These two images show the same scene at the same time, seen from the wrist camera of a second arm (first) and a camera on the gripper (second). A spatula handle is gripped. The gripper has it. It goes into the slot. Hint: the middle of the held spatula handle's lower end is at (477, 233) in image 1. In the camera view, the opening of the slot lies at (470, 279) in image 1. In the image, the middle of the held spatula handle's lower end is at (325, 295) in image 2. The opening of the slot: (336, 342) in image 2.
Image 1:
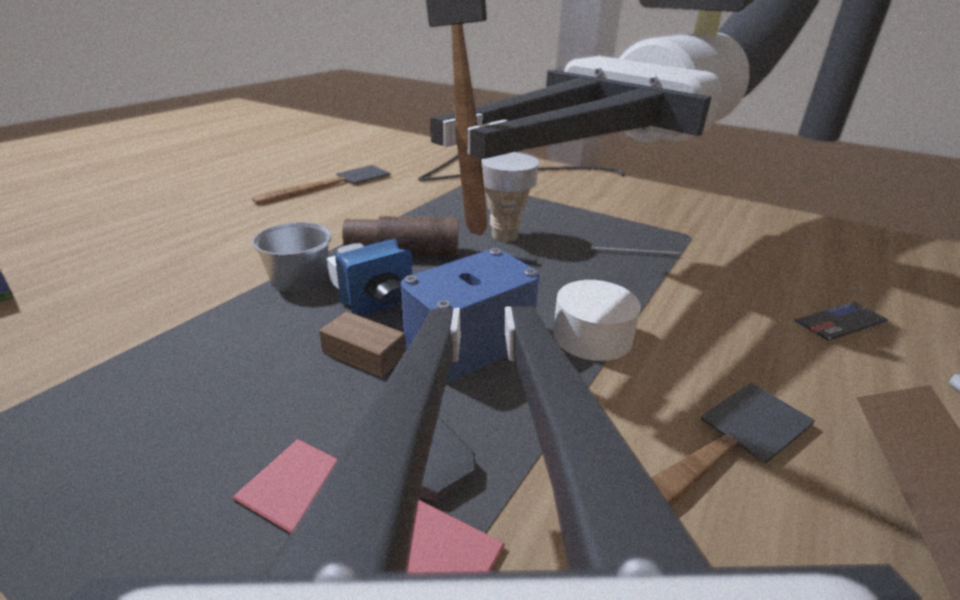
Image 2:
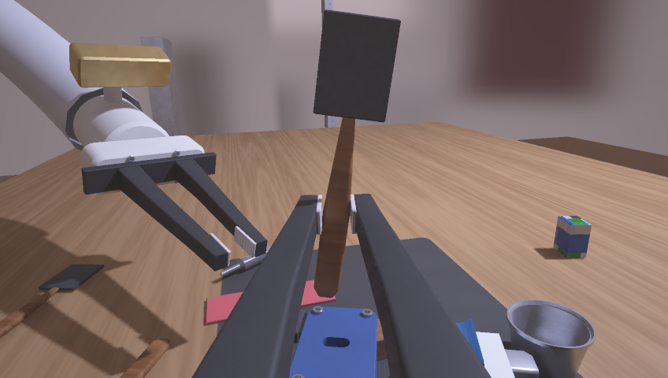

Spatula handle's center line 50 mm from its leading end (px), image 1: (465, 117)
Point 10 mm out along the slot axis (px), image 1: (470, 260)
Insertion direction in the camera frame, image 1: [-0.03, 0.85, 0.53]
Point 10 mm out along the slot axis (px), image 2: (335, 324)
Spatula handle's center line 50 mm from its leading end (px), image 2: (338, 194)
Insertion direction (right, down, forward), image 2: [0.02, 0.96, 0.29]
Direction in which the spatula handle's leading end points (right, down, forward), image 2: [-0.12, 0.96, 0.27]
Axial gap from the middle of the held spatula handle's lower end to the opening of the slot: 25.8 mm
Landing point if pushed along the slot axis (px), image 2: (326, 341)
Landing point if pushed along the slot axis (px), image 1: (475, 282)

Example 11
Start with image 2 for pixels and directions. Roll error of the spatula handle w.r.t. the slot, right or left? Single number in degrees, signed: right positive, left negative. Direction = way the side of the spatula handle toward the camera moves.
8

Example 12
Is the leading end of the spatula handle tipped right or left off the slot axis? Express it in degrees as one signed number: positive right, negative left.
-8

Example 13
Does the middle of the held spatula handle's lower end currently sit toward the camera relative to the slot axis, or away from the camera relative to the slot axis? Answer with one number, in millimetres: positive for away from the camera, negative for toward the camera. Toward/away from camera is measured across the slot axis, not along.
0.5

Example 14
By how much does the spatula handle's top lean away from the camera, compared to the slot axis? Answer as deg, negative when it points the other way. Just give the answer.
1

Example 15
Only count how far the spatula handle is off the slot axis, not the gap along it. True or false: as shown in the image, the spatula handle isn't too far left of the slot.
False

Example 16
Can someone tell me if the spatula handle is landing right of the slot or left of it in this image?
It's landing left of it.

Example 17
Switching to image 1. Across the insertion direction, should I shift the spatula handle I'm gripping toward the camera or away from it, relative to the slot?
I should shift it away from the camera.

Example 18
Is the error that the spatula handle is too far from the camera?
No
